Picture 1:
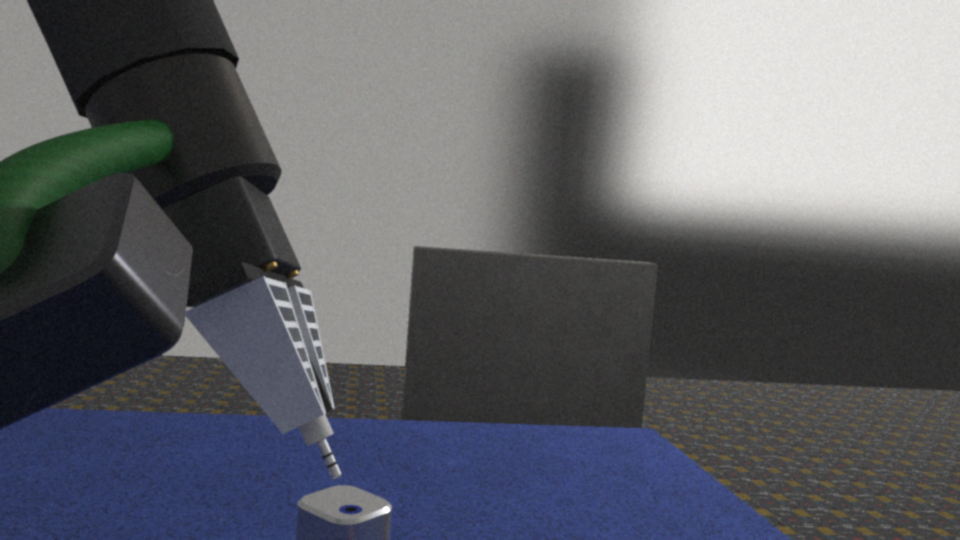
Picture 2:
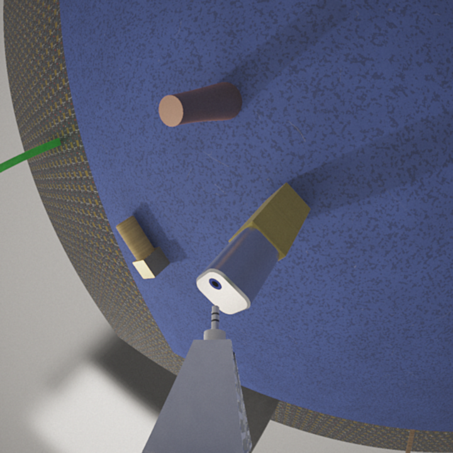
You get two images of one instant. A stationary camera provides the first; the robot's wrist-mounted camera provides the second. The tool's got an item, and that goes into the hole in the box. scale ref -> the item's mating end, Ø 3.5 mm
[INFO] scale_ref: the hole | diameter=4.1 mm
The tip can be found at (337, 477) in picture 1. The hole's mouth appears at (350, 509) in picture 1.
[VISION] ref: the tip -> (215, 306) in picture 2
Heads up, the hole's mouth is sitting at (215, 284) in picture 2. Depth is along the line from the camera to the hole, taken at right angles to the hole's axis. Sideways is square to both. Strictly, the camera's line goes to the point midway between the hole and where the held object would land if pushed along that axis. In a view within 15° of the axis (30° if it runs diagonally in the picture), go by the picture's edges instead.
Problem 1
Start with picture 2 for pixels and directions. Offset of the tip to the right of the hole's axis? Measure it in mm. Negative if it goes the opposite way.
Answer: 6.9
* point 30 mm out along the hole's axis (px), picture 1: (356, 422)
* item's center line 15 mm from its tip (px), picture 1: (319, 436)
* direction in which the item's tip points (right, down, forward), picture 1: [0.42, 0.90, -0.06]
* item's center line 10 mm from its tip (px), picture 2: (215, 325)
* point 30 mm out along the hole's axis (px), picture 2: (178, 327)
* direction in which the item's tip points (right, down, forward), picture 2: [-0.01, -0.67, 0.74]
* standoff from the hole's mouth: 9.2 mm
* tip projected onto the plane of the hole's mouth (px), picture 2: (225, 293)
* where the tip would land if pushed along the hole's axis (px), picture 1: (335, 503)
